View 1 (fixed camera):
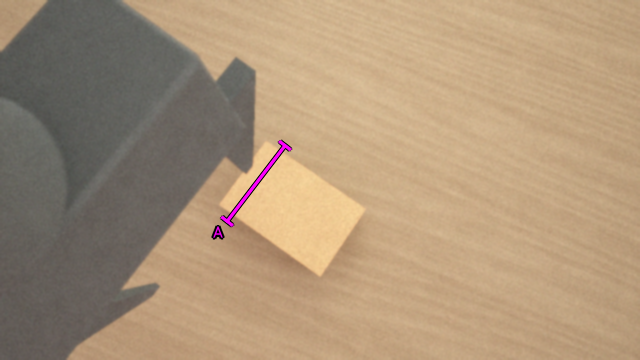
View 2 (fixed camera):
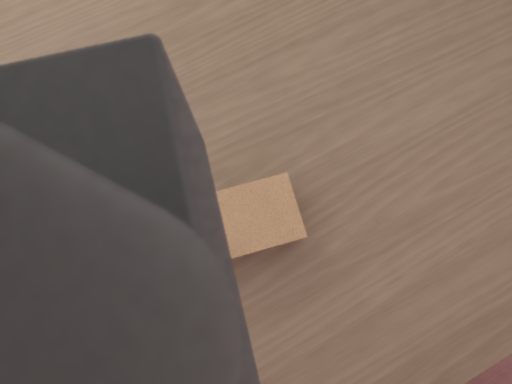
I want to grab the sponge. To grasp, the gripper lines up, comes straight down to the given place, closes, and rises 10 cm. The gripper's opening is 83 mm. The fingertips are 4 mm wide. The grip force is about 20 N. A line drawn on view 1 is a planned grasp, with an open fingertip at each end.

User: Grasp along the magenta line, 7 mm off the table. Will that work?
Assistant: Yes

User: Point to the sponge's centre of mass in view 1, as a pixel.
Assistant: (293, 208)
